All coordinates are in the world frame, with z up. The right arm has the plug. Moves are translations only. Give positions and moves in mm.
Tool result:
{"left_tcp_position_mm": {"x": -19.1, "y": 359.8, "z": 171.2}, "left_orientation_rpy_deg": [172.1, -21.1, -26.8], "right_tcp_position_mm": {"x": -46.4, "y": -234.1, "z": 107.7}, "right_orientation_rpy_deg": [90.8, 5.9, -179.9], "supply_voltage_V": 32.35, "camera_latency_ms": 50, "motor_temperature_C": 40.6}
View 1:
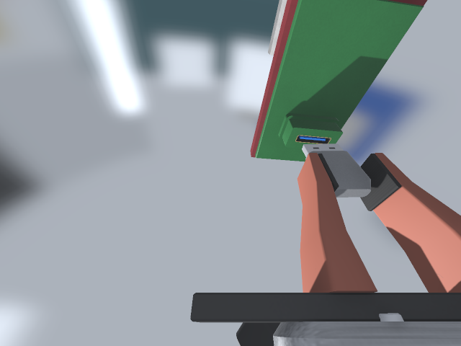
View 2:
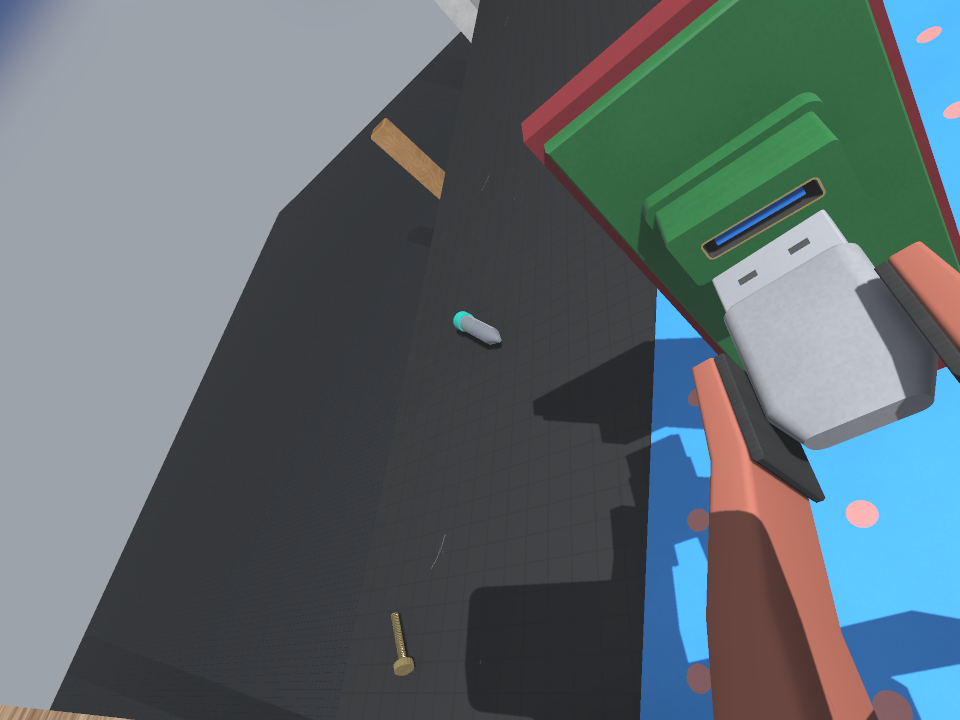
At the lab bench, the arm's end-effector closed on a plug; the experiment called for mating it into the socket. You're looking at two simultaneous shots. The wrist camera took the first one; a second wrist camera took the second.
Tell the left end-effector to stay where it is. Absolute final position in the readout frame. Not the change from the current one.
{"x": -19.1, "y": 359.8, "z": 171.2}
